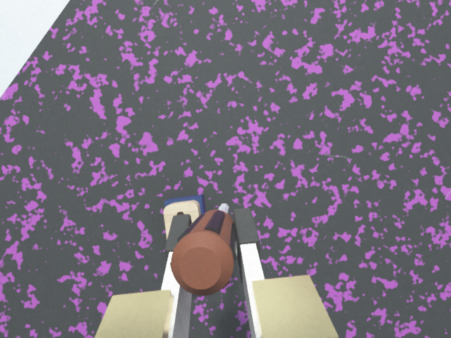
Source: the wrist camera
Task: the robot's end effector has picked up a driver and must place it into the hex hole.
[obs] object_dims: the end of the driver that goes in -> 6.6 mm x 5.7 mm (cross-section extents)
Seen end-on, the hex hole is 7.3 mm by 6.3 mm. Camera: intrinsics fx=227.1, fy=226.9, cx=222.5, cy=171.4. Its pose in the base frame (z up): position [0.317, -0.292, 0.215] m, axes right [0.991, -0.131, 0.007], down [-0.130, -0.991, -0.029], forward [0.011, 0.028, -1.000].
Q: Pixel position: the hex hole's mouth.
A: [180, 215]
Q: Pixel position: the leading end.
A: [224, 207]
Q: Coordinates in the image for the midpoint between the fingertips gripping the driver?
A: [214, 231]
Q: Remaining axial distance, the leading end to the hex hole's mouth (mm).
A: Unclear when looking along the axis: probably 3 to 23 mm. A look from the side would settle it.
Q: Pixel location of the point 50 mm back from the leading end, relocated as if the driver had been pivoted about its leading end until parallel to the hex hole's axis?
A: [225, 219]
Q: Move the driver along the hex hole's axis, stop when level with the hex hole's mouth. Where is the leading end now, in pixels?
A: [224, 205]
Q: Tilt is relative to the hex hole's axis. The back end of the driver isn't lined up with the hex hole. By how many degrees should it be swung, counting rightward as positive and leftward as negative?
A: +4°
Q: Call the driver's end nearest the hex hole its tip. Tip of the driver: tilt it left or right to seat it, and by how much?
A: Left by 4°
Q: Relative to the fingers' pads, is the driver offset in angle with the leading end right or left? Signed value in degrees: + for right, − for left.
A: +4
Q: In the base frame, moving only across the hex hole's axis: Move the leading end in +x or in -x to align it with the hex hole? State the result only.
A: -x
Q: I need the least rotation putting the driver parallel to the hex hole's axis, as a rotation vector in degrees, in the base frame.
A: [0, 4, 0]
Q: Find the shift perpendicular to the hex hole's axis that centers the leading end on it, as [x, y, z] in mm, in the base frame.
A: [-34.6, -3.0, 0.0]
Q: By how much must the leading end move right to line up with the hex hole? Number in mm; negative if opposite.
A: -33.9
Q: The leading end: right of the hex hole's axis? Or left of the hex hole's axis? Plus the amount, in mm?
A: right, 33.9 mm
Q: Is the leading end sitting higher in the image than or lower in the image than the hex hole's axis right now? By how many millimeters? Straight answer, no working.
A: higher, 7.5 mm
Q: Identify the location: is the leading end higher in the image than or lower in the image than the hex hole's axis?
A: higher
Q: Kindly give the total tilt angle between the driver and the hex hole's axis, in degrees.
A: 4°
